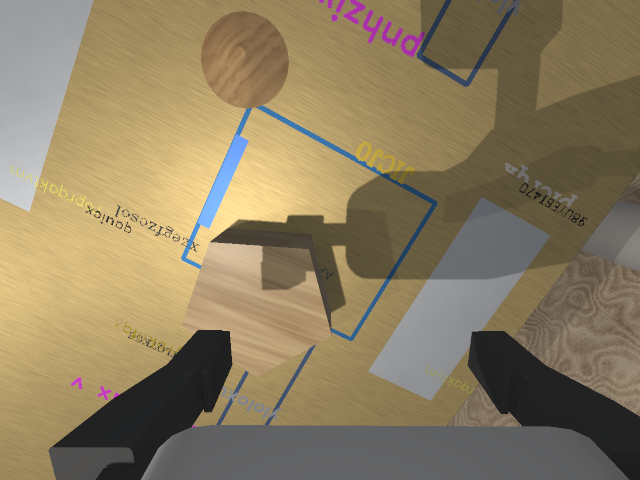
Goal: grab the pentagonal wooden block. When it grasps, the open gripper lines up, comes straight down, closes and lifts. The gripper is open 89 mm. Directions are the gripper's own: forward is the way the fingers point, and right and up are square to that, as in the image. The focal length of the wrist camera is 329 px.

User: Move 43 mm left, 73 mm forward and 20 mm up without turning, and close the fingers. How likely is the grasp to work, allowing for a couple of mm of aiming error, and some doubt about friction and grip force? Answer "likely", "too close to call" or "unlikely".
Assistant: likely

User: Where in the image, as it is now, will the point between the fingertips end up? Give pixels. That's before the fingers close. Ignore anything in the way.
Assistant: (265, 245)

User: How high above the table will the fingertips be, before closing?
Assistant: 16 mm

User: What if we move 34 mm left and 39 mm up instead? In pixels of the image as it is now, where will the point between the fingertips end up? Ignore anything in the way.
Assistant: (255, 248)
